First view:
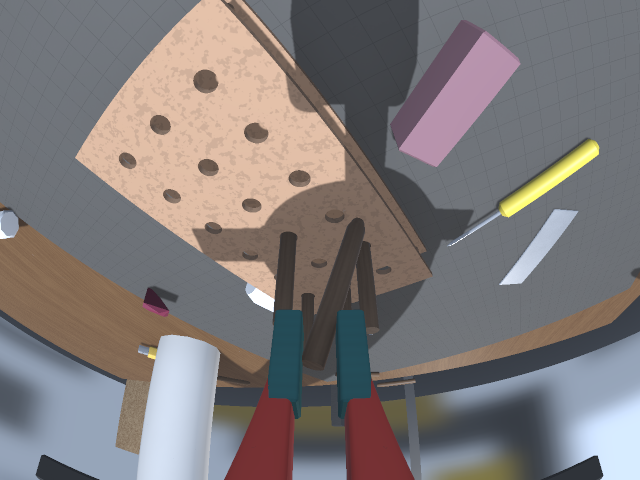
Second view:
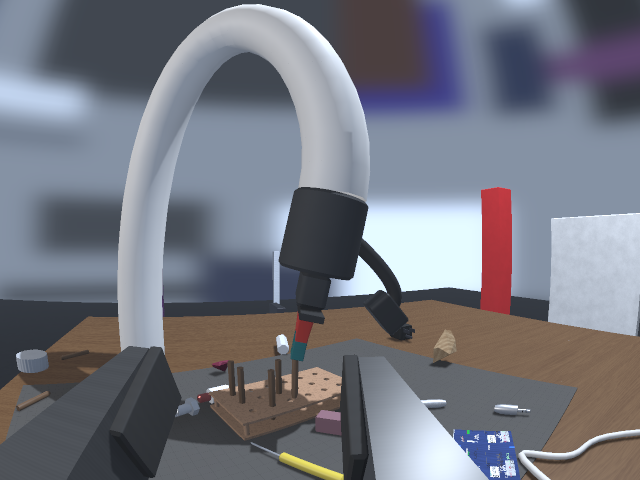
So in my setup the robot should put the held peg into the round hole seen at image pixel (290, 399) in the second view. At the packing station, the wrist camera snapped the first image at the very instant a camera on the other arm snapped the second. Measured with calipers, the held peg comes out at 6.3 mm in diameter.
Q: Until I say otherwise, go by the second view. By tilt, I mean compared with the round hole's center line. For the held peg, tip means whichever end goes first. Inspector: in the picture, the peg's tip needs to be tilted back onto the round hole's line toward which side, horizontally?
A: Right

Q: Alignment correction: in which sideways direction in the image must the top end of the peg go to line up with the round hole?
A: Left

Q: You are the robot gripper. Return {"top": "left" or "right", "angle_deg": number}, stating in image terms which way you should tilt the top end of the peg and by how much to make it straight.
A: {"top": "left", "angle_deg": 2.5}

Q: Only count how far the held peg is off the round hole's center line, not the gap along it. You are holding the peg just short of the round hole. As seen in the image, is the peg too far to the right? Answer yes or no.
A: Yes

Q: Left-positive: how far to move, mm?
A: 3 mm

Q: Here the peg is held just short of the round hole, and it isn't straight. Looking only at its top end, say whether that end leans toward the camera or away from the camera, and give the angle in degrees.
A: Away from the camera, 16.9°

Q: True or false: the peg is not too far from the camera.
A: True

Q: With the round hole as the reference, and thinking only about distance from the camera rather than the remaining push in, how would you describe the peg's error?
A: Closer to the camera than the target
